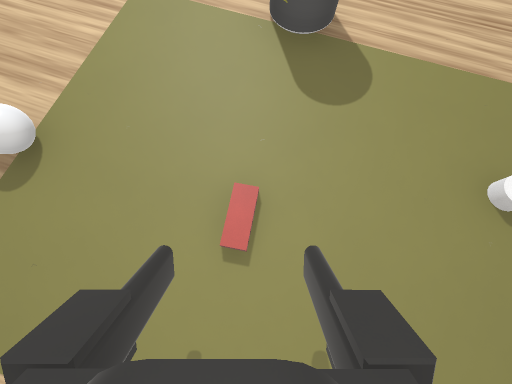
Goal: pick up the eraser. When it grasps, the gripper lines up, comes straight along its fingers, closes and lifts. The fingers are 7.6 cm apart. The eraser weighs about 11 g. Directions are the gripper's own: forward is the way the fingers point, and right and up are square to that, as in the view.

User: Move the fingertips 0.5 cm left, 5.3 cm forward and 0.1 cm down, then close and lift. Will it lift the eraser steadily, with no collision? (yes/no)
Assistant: yes

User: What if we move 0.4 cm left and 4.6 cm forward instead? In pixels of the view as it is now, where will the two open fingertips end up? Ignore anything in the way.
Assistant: (187, 234) and (287, 234)

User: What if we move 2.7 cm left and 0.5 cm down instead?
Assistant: (128, 271) and (256, 271)

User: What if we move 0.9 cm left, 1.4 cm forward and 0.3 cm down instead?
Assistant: (166, 255) and (284, 256)

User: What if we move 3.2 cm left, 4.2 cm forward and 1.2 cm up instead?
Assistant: (147, 221) and (250, 221)
